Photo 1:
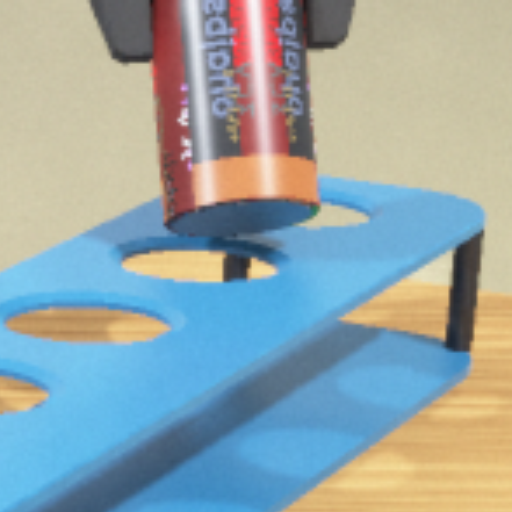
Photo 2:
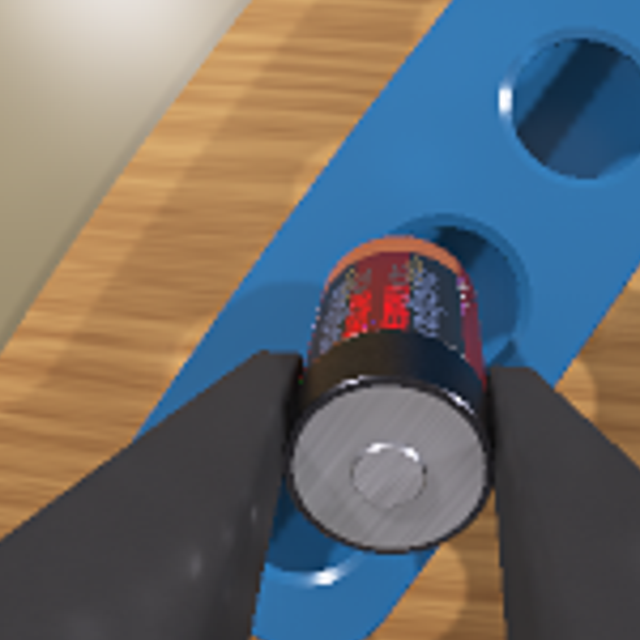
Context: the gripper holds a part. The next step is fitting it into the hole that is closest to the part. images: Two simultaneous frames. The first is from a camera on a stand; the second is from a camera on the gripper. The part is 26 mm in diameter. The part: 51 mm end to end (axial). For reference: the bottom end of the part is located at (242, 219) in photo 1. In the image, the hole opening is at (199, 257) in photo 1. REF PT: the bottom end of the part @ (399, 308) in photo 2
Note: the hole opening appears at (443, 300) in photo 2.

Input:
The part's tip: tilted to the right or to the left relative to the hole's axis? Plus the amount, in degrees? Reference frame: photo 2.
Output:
2.3° left

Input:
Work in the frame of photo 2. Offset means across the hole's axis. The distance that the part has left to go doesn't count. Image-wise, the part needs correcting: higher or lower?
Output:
Higher

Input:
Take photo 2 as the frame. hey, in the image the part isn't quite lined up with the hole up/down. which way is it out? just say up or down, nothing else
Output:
down

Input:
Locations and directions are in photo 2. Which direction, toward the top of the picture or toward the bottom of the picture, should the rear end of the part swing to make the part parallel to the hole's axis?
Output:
Up
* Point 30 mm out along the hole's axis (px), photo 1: (210, 77)
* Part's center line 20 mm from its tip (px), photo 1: (232, 101)
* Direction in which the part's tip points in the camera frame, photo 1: [0.08, 1.00, -0.04]
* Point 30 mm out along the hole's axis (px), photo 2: (438, 282)
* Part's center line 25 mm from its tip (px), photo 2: (394, 377)
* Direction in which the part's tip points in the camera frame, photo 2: [-0.01, -0.42, 0.91]
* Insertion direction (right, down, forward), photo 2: [0.03, 0.04, 1.00]
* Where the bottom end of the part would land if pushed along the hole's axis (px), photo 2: (401, 311)
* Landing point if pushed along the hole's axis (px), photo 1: (239, 254)

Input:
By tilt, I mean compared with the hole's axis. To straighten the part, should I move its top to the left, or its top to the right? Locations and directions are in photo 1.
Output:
Top to the right

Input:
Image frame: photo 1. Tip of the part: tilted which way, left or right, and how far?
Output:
8.3° to the right
